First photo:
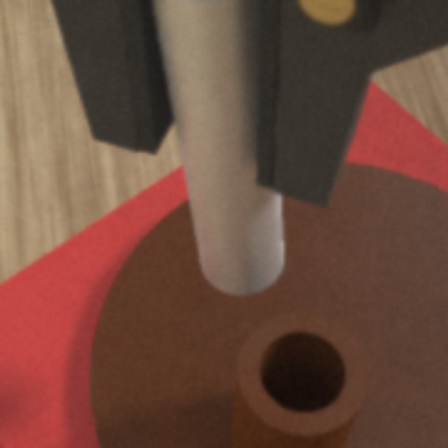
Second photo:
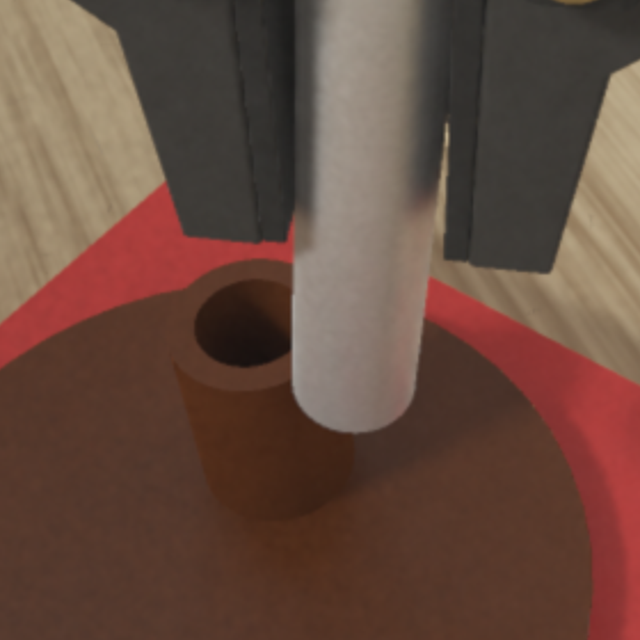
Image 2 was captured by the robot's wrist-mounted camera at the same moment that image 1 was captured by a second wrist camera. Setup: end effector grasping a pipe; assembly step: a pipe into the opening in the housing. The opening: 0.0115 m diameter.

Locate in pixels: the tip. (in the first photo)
(242, 259)
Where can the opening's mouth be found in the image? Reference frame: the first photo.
(302, 371)
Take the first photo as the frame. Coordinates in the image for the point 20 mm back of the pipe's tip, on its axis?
(231, 166)
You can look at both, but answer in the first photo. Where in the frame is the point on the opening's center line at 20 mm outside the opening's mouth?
(319, 301)
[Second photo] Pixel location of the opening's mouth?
(250, 322)
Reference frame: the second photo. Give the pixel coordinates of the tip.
(353, 381)
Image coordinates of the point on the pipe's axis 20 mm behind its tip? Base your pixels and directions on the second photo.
(363, 238)
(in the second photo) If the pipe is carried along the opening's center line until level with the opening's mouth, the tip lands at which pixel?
(358, 413)
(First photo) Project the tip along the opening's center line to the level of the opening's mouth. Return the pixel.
(240, 277)
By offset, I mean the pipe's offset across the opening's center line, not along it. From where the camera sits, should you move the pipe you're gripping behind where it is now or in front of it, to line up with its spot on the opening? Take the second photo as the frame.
Behind
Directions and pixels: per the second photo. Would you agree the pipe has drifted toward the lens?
Yes
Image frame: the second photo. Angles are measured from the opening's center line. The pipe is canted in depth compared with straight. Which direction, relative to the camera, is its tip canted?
Away from the camera
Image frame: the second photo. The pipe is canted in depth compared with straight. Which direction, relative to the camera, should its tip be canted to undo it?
Toward the camera
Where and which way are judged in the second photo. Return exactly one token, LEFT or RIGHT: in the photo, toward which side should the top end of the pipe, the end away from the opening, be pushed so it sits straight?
LEFT
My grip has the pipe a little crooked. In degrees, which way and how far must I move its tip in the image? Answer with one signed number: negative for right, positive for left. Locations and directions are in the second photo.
-6°
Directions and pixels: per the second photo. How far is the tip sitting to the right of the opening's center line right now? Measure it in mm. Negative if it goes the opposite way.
8.7
